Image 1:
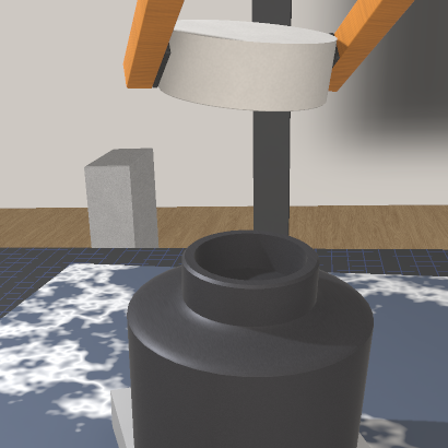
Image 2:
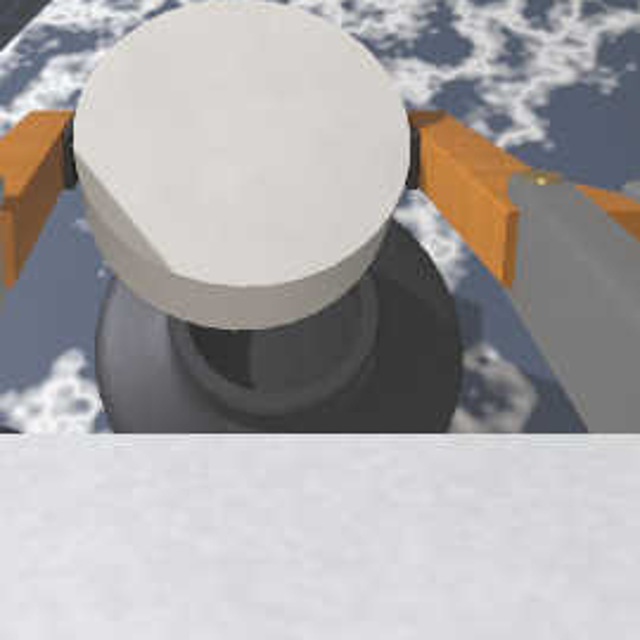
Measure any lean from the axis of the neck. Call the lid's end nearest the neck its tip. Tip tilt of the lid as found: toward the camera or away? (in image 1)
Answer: As found, the tip is tilted 2° toward the camera.
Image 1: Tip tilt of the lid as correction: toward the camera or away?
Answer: As correction, the tip should be tilted 2° away from the camera.
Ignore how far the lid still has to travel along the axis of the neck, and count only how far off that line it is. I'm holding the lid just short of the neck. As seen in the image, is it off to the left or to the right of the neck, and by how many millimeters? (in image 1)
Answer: To the left, 4.8 mm
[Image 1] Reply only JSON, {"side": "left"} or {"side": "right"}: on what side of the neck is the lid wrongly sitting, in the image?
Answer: {"side": "left"}
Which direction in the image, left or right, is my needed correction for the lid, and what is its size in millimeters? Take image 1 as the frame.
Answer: Right, 4.8 mm
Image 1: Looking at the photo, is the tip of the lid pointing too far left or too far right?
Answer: It's pointing too far left.
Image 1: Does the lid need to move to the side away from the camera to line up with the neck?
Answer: Yes
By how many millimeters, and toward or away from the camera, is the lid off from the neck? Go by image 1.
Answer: 1.6 mm toward the camera.
